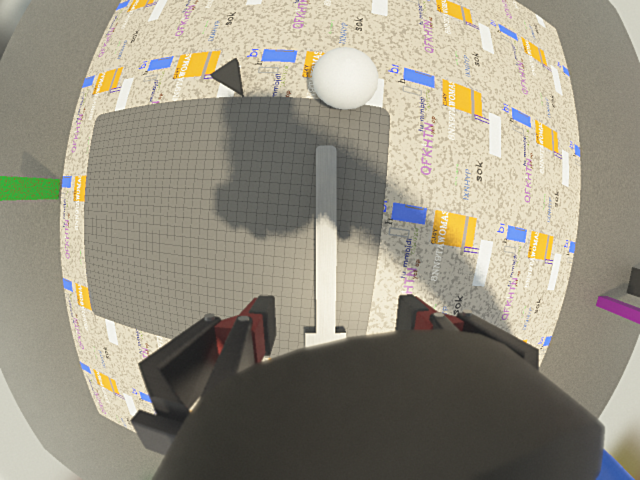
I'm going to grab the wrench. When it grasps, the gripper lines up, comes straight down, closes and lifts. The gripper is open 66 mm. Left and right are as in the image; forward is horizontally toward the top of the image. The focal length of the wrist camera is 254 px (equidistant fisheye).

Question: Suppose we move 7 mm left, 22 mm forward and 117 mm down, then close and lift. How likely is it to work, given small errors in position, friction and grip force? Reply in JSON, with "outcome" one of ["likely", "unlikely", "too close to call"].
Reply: {"outcome": "likely"}

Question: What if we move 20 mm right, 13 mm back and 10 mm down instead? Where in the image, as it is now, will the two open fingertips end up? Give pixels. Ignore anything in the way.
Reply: (313, 330) and (420, 325)

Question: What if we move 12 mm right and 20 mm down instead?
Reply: (300, 303) and (405, 301)

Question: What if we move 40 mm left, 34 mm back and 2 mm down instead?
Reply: (217, 360) and (324, 367)

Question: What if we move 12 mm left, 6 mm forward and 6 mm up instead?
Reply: (249, 308) and (378, 309)
